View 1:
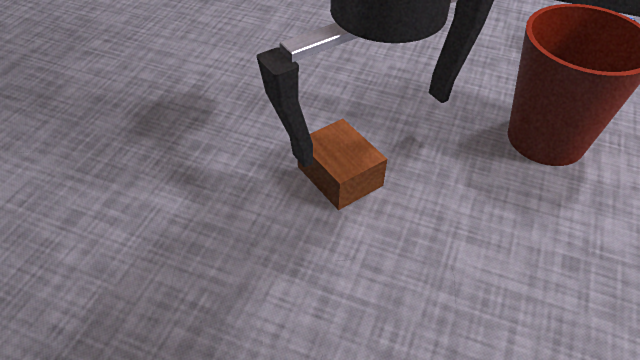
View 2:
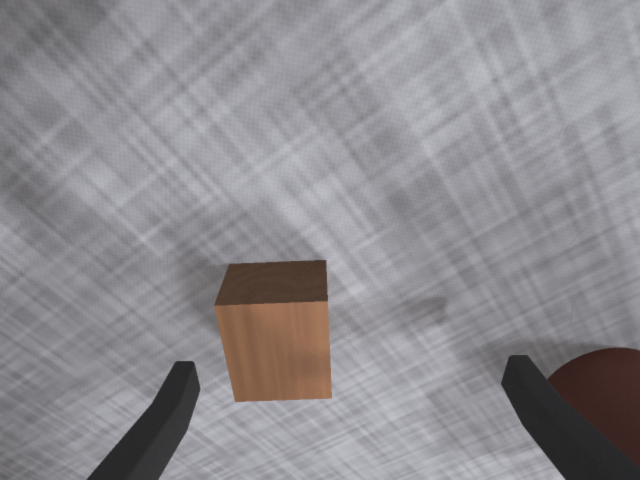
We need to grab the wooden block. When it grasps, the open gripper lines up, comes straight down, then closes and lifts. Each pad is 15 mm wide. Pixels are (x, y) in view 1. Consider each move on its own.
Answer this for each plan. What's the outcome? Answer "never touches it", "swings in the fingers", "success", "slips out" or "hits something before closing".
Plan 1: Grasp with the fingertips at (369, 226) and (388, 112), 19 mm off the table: slips out
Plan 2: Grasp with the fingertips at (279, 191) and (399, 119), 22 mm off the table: success
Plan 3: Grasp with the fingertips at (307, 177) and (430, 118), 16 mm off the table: success
